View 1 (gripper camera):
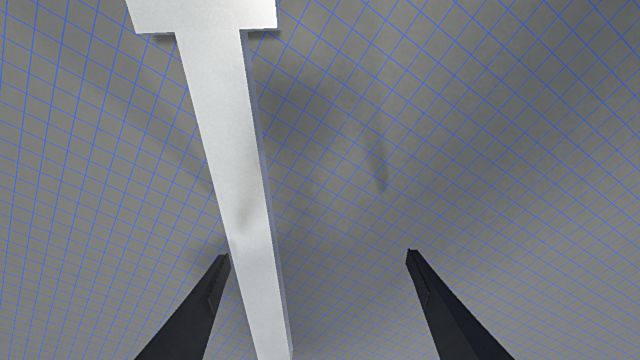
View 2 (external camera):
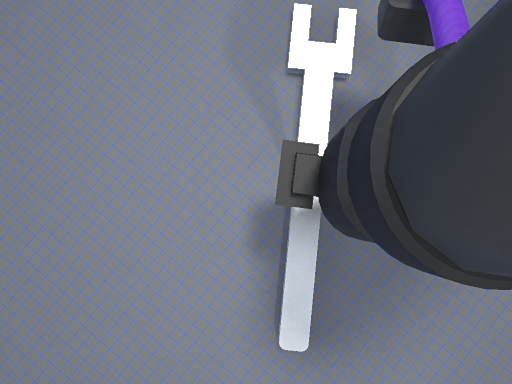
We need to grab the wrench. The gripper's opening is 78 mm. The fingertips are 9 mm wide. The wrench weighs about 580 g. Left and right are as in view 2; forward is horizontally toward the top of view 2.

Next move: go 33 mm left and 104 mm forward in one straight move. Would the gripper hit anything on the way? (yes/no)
no
